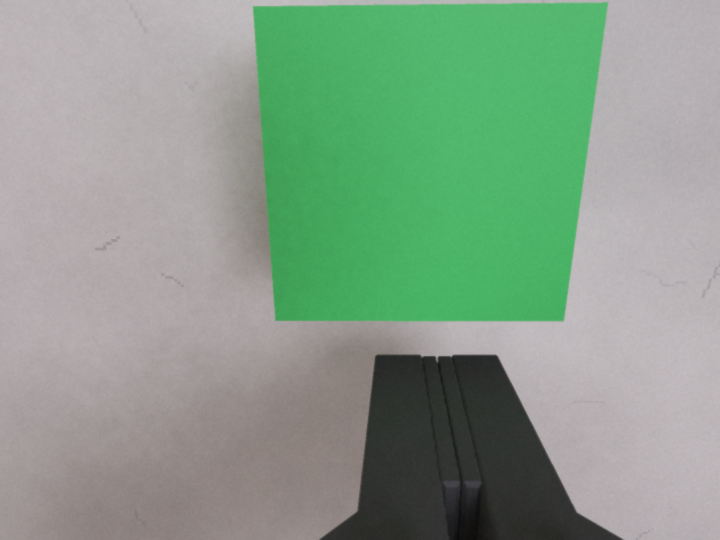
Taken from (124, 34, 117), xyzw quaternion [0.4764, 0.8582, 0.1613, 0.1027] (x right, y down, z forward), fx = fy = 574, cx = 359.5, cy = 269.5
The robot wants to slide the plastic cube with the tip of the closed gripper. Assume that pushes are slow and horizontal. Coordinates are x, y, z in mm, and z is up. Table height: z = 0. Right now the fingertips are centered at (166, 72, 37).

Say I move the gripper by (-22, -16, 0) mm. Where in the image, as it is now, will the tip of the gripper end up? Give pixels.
(426, 251)

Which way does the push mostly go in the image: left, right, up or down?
up

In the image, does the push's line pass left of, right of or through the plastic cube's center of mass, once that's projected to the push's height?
Through it

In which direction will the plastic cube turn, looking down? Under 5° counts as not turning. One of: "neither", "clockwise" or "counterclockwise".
neither
